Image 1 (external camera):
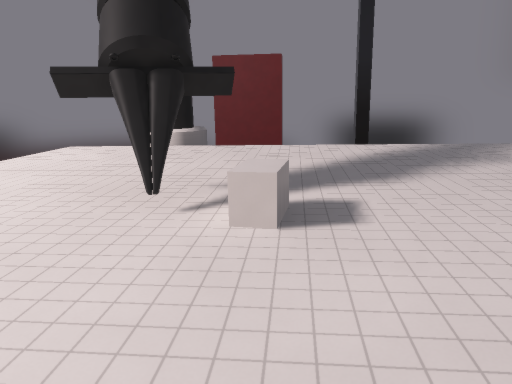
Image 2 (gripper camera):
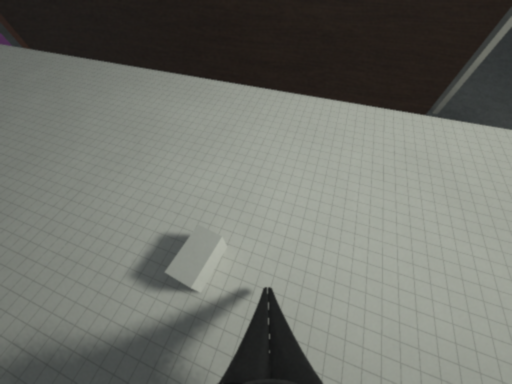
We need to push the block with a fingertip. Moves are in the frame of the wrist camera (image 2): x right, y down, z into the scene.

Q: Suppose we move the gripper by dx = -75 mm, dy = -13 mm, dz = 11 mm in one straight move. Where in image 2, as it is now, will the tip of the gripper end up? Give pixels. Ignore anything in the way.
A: [171, 265]

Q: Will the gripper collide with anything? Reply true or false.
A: true

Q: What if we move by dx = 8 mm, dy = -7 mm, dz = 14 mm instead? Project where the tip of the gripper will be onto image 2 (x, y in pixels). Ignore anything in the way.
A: [276, 271]

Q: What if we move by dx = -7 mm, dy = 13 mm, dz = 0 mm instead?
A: [258, 306]

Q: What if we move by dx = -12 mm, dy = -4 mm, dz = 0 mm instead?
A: [251, 284]
